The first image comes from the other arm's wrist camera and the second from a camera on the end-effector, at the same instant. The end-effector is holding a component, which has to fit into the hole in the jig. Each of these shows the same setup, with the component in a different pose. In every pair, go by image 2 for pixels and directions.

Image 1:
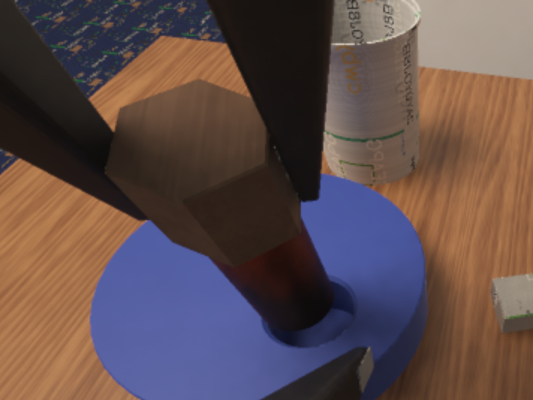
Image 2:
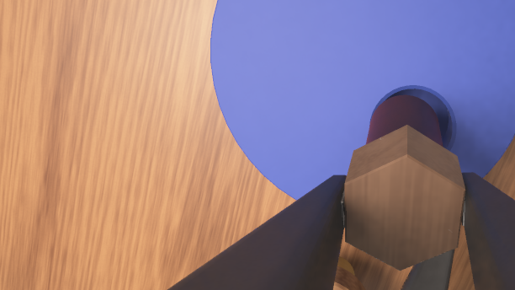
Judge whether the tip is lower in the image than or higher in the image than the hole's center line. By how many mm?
higher, 1.7 mm
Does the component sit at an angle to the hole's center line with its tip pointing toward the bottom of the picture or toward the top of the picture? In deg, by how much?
up, 9°
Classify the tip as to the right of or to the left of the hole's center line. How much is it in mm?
left, 3.4 mm
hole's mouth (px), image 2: (412, 129)
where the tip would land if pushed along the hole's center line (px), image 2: (404, 125)

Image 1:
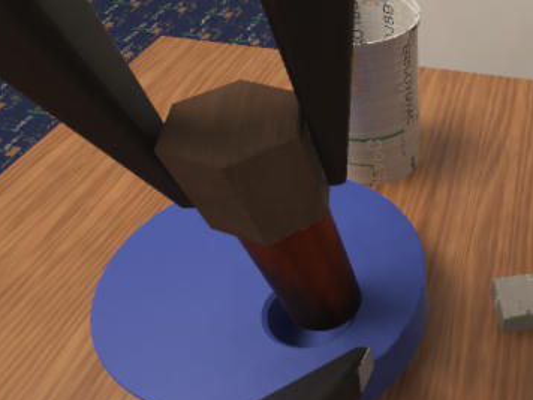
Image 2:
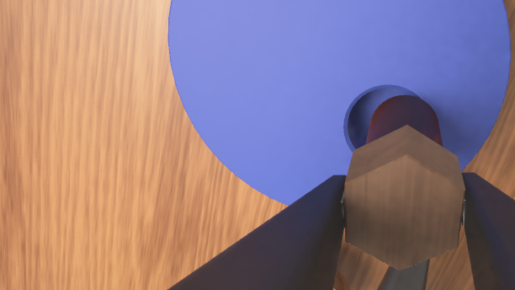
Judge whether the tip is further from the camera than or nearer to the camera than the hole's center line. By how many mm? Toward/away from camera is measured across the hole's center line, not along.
nearer, 0.2 mm
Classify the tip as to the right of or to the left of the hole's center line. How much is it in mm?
right, 6.6 mm
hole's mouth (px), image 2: (388, 128)
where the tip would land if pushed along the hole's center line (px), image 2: (404, 126)

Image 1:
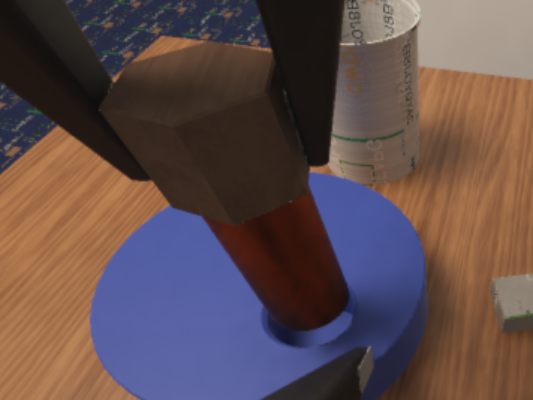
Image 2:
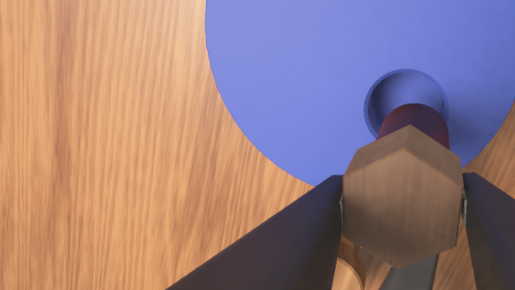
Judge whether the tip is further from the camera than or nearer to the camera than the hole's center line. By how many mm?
further, 6.3 mm
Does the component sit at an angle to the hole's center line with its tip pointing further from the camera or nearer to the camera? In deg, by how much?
further, 3°
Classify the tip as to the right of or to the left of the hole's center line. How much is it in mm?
right, 3.9 mm
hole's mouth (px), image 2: (406, 112)
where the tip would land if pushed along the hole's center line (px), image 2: (414, 126)

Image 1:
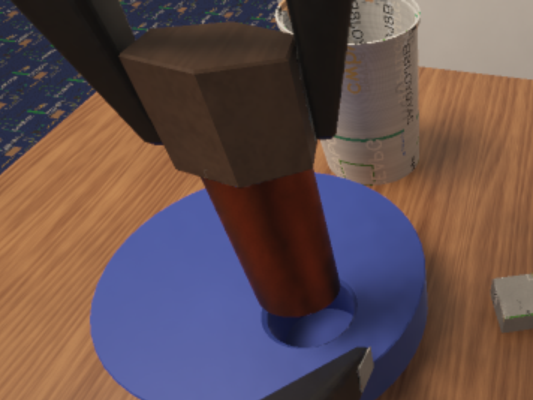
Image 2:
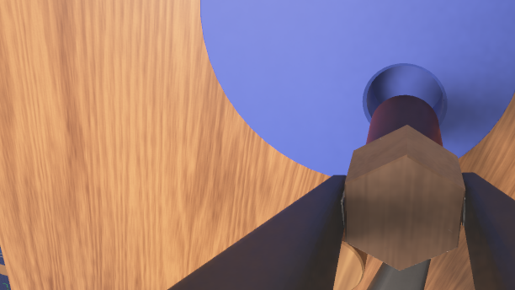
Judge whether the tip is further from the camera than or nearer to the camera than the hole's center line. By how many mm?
further, 3.3 mm
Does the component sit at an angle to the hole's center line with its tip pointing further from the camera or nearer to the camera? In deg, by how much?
further, 9°
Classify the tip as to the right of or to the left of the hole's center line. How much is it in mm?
right, 1.2 mm
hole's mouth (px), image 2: (404, 104)
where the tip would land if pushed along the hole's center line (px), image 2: (406, 112)

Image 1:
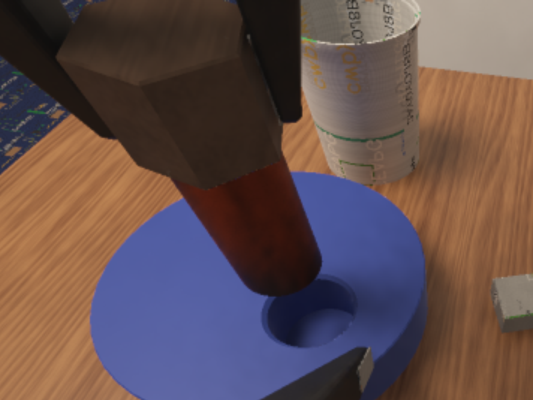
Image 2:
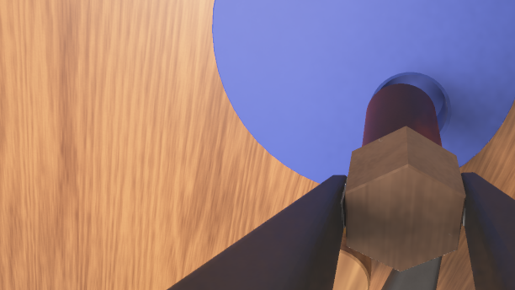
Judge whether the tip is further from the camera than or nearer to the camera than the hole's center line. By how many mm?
nearer, 5.6 mm
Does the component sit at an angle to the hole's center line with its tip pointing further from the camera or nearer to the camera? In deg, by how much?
nearer, 3°
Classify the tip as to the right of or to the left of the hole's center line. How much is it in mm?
left, 3.8 mm
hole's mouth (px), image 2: (410, 113)
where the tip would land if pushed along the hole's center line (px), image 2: (401, 100)
